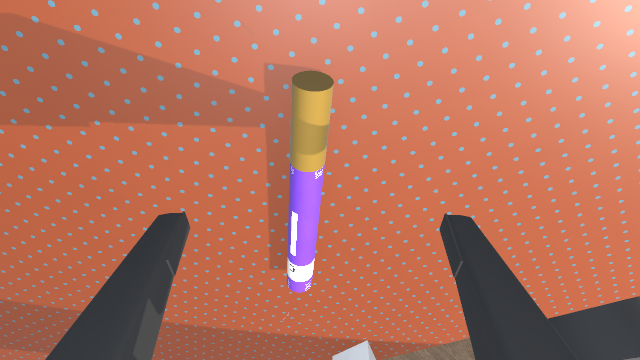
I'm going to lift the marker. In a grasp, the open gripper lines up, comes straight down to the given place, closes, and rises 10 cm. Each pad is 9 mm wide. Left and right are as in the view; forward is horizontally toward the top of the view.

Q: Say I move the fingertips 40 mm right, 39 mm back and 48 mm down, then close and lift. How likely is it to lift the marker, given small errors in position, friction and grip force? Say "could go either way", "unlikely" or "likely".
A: unlikely

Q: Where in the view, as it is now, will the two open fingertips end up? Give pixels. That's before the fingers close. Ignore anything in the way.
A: [306, 198] and [480, 199]

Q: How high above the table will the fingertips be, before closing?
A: 3 mm
